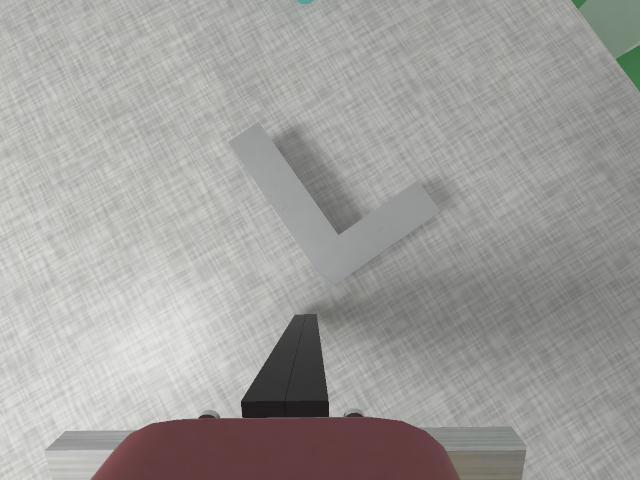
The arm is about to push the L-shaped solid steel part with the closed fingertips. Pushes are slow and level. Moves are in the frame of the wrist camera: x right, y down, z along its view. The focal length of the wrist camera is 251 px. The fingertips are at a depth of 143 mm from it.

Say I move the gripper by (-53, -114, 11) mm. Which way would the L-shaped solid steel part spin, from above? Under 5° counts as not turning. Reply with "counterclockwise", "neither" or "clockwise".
neither
